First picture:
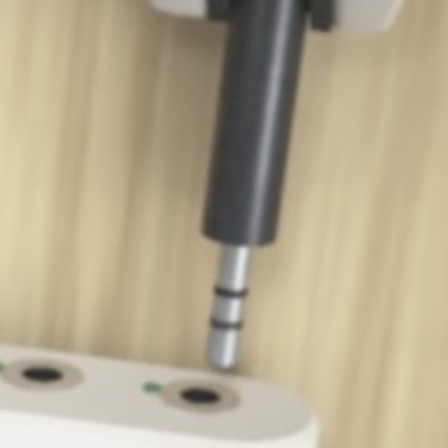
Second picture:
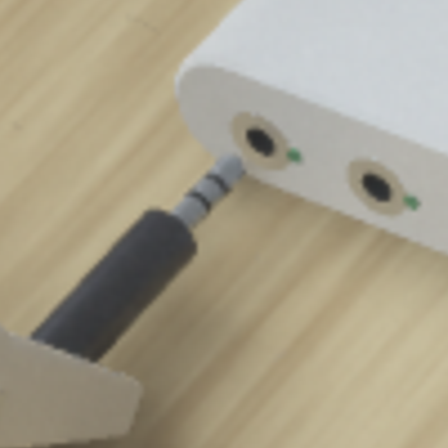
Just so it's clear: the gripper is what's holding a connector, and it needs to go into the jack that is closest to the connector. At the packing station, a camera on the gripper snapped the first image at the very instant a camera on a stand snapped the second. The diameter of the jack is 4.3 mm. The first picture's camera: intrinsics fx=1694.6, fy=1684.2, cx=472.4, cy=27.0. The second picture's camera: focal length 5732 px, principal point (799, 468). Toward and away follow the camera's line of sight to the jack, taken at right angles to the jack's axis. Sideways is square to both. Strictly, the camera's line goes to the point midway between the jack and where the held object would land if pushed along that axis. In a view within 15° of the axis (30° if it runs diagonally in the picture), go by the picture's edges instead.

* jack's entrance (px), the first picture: (200, 396)
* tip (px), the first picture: (220, 363)
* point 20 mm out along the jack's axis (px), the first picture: (225, 211)
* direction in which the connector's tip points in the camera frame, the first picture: [-0.15, 0.97, 0.17]
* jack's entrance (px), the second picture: (261, 141)
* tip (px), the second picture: (235, 163)
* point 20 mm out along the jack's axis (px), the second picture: (165, 244)
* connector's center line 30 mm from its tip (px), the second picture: (90, 319)
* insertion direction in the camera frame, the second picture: [0.49, -0.63, 0.60]
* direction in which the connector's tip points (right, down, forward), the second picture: [0.49, -0.63, 0.60]
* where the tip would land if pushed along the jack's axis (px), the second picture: (251, 146)
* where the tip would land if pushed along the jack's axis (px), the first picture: (216, 393)
